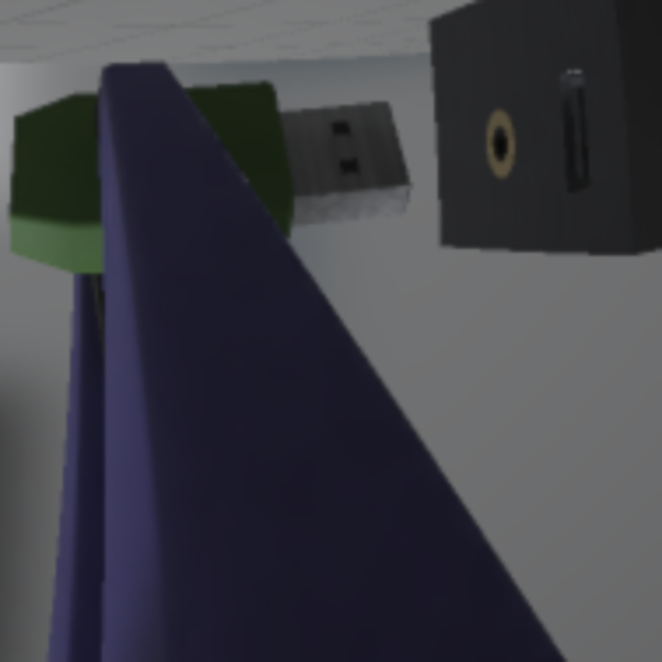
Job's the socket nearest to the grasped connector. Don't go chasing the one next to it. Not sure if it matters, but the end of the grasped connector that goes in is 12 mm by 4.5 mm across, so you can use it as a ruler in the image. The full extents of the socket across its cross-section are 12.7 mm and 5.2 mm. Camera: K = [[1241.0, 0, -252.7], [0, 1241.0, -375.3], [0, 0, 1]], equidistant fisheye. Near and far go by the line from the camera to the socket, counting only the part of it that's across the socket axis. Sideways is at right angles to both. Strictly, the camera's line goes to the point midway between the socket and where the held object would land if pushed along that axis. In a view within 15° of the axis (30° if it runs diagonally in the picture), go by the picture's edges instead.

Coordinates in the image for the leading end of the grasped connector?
(397, 156)
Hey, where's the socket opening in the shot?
(575, 132)
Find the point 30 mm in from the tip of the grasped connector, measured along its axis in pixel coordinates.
(99, 180)
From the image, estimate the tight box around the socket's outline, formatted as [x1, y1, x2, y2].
[559, 68, 590, 193]
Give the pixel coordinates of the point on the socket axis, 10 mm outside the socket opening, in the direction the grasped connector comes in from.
(491, 145)
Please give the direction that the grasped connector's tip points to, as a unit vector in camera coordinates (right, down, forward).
[0.97, -0.08, -0.25]
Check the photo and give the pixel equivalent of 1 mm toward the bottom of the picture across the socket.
9.5
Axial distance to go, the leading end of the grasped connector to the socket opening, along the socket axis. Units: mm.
20.5 mm
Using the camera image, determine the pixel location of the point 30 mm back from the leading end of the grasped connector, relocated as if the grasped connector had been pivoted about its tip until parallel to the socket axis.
(102, 181)
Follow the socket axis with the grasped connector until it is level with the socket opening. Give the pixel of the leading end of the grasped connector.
(574, 130)
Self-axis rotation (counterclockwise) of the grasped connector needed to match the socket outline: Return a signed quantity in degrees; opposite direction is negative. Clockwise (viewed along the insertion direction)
-42
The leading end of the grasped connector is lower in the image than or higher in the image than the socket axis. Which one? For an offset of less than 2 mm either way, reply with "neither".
neither
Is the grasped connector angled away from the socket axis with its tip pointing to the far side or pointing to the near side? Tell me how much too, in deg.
near side, 6 degrees
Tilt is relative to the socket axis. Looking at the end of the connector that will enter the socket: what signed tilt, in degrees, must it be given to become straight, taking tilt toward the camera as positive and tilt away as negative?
-6°
